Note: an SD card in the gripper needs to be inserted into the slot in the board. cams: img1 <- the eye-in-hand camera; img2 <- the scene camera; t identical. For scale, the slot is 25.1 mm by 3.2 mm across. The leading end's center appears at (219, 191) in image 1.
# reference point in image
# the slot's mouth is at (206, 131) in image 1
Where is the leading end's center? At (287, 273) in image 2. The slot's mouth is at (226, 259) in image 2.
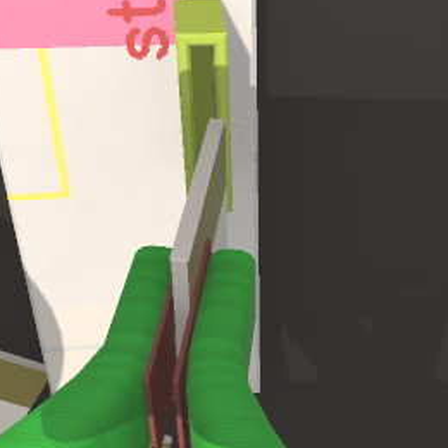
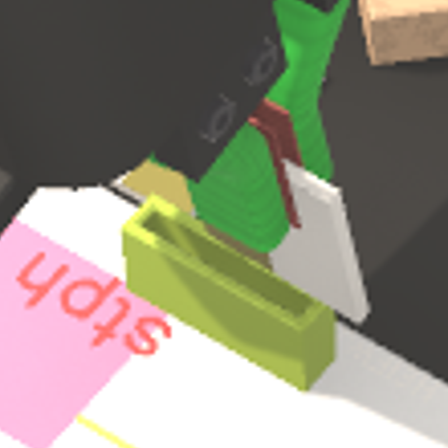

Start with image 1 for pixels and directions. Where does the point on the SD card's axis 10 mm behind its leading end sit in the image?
(210, 230)

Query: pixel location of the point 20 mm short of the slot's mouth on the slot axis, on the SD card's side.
(214, 208)

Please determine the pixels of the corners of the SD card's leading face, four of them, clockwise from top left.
(210, 117), (225, 118), (227, 256), (214, 255)

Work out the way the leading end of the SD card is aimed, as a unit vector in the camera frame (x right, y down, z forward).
[0.02, -0.59, 0.81]

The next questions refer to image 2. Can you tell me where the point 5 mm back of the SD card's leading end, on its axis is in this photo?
(282, 254)

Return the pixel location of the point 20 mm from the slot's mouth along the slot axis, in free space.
(219, 162)

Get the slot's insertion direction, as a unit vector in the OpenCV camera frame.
[0.03, 0.66, 0.75]

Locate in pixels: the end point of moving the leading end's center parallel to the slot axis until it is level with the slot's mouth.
(288, 284)

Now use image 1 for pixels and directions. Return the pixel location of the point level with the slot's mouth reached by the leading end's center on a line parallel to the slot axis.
(218, 182)

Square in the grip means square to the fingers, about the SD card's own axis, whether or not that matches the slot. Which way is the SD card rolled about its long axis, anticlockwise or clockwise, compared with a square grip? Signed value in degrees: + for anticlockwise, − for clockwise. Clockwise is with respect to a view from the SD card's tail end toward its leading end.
-1

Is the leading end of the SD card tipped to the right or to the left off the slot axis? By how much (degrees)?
Right, 11°

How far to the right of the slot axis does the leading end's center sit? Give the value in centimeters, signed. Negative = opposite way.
0.09

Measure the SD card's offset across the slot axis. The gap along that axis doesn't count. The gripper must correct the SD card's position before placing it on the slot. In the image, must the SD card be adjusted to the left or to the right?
To the left

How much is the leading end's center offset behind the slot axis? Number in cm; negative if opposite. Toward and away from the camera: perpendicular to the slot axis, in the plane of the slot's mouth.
0.87

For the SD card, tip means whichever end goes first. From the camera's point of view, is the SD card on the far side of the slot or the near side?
The far side
